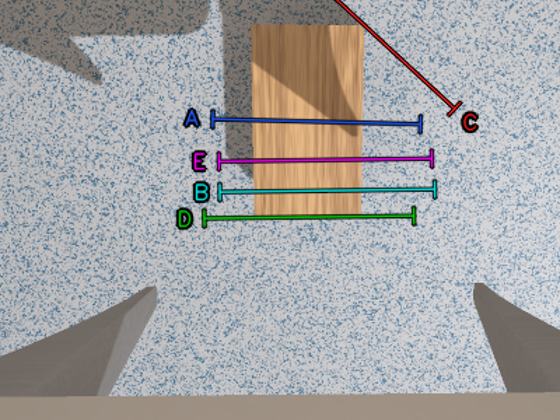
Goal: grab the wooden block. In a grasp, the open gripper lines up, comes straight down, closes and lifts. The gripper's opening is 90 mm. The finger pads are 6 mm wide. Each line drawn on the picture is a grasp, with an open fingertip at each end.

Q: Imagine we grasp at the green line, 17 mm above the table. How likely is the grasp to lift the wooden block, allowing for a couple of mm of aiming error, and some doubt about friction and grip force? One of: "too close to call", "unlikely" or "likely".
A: unlikely
